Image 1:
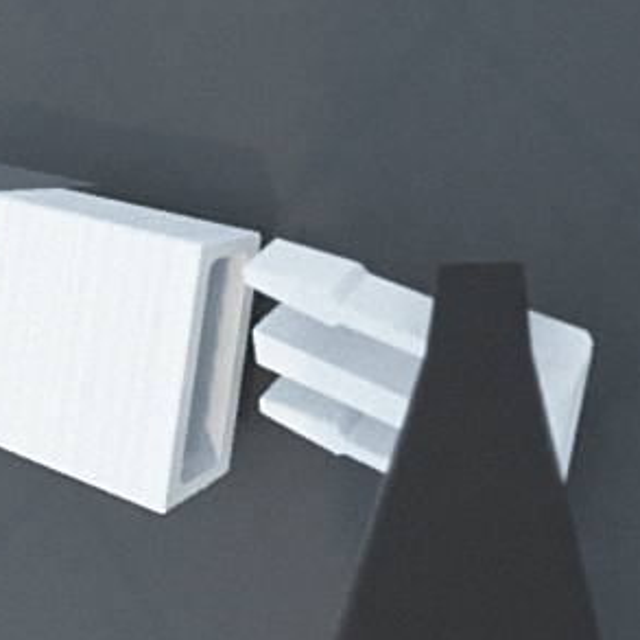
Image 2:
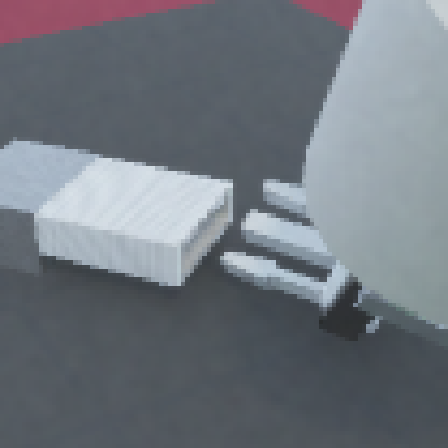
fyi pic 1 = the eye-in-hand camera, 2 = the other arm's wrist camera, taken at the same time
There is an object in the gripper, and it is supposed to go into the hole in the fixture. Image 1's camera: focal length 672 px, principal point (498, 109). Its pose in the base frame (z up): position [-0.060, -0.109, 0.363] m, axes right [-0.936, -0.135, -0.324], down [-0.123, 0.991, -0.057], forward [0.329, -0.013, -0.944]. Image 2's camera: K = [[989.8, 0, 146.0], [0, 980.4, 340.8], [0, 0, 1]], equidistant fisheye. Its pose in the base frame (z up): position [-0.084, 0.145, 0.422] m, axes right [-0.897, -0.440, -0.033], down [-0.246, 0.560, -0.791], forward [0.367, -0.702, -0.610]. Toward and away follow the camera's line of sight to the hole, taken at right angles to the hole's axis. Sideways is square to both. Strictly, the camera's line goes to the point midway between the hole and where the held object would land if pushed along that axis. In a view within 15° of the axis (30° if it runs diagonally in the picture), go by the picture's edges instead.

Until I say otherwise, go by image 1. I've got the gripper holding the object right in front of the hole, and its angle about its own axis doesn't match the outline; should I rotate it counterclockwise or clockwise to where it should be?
Rotate it 28° clockwise.
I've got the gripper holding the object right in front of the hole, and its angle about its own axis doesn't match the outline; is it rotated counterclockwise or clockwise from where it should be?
It's rotated 28° counterclockwise from where it should be.
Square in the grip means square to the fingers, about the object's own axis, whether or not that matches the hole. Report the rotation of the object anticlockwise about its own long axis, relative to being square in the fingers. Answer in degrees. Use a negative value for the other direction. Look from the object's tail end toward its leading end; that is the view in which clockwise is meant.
+7
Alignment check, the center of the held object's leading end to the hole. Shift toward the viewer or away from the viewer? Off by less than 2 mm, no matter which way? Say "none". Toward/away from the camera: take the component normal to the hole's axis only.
Away
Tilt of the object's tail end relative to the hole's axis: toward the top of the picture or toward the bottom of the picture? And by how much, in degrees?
Down, 6°
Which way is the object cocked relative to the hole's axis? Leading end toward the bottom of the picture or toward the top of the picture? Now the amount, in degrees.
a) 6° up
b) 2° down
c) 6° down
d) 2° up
a
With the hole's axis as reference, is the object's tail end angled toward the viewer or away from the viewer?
Away
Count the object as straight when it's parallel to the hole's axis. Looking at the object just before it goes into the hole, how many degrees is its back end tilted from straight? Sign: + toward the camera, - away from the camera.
-4°
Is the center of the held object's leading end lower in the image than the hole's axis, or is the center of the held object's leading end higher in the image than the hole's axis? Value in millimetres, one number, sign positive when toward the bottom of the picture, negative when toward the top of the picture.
-6.7
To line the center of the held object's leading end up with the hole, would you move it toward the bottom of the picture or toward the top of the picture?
Down
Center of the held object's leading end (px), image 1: (269, 328)
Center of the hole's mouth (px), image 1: (215, 365)
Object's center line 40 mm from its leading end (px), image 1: (529, 443)
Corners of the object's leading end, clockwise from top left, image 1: (242, 266), (278, 236), (291, 379), (261, 413)
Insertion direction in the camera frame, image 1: [-0.94, -0.12, 0.33]
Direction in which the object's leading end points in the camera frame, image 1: [-0.91, -0.25, 0.32]
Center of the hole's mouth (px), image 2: (207, 232)
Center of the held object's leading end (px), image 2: (247, 225)
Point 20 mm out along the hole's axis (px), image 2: (276, 248)
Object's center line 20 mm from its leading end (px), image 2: (312, 245)
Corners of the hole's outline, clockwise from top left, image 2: (229, 193), (229, 218), (182, 275), (182, 249)
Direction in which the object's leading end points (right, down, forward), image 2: [-0.83, -0.32, 0.45]
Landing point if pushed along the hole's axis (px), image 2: (217, 218)
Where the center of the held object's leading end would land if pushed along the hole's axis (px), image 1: (220, 315)
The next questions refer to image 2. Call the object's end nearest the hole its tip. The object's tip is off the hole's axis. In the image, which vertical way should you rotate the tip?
Down
